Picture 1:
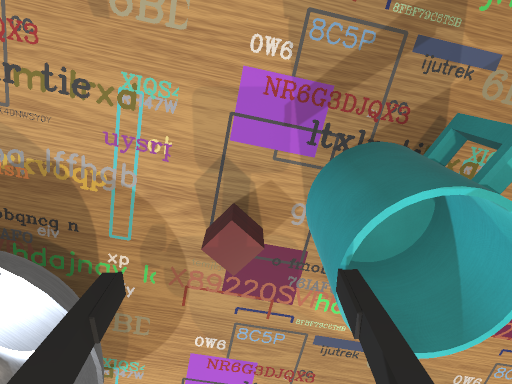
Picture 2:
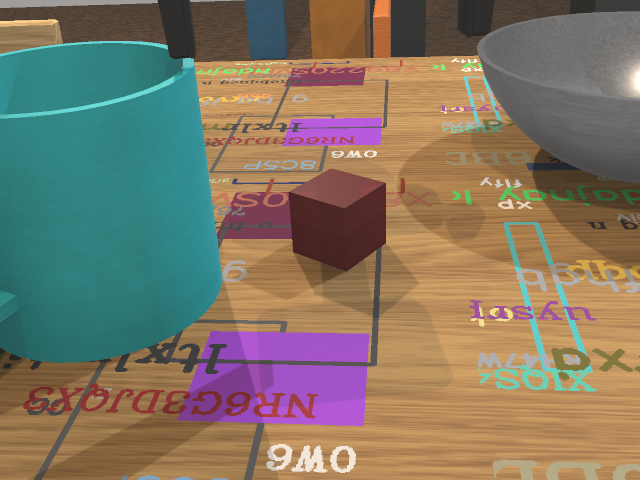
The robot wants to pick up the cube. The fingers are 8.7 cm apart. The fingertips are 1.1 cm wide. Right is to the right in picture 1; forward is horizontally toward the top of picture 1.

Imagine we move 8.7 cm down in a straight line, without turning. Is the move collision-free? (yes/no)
no
